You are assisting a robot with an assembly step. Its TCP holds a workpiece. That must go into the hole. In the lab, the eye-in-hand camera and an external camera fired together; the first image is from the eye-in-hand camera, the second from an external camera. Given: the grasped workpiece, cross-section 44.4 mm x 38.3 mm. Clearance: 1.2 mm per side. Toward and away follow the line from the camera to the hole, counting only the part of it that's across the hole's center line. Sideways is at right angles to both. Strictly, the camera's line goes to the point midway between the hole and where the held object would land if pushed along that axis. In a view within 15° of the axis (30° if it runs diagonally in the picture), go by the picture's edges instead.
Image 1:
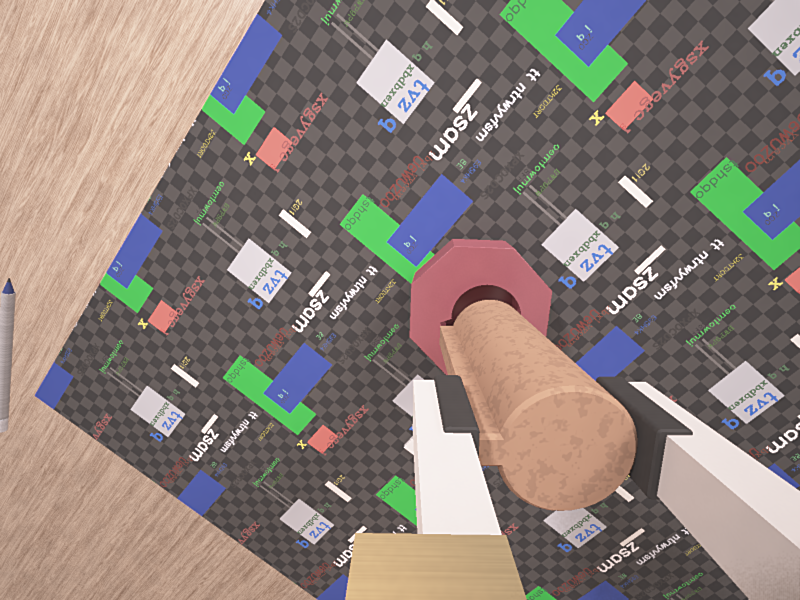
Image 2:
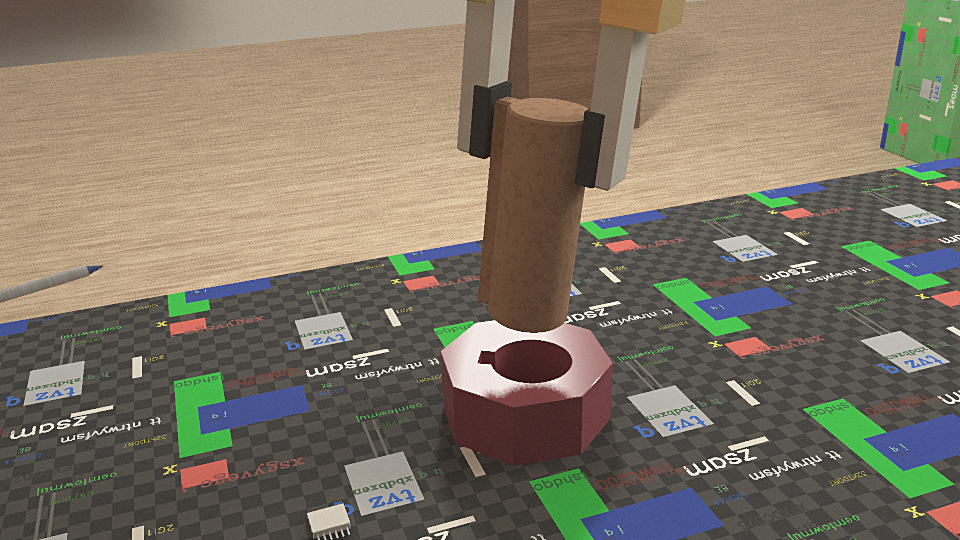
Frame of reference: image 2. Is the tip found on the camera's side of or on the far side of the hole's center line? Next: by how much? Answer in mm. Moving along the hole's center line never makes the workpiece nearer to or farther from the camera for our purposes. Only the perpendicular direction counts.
1 mm to the far side

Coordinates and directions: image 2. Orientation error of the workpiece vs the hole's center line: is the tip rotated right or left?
Left

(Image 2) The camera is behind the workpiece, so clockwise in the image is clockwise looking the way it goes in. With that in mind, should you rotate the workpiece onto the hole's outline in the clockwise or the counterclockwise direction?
Rotate it in the counterclockwise direction.

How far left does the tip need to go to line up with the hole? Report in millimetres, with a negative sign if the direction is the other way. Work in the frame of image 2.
-2
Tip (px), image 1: (487, 334)
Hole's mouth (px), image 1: (485, 318)
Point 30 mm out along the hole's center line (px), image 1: (492, 336)
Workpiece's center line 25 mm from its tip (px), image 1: (499, 351)
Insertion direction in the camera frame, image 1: [0.10, -0.26, 0.96]
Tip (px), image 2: (527, 313)
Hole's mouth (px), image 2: (531, 360)
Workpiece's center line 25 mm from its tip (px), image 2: (532, 267)
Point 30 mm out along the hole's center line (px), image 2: (531, 307)
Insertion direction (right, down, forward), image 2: [0.03, 0.90, 0.44]
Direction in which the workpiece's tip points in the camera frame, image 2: [-0.08, 0.89, 0.44]
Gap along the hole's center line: 26 mm
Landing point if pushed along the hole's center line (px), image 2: (527, 359)
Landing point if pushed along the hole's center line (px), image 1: (482, 318)

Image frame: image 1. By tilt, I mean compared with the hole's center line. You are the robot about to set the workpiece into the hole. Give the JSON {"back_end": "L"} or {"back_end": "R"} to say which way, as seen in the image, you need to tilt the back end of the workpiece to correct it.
{"back_end": "L"}

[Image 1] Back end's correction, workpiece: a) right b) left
b
